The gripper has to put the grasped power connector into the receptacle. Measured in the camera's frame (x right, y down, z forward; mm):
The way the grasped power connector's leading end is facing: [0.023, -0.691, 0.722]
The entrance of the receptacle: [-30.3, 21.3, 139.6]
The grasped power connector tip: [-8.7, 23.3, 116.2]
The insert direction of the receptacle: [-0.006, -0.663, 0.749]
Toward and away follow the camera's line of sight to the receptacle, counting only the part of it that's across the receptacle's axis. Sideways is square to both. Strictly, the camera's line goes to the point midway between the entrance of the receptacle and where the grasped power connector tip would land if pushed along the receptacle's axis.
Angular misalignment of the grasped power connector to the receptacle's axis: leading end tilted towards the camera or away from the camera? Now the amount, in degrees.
Towards, 2 deg
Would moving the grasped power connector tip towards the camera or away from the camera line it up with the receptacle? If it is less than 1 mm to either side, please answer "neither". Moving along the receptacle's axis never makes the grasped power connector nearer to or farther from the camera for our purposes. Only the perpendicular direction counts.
Away
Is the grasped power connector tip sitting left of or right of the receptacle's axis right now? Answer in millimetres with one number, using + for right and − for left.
18.5
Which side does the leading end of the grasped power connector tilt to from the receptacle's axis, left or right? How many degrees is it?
Right, 1 deg
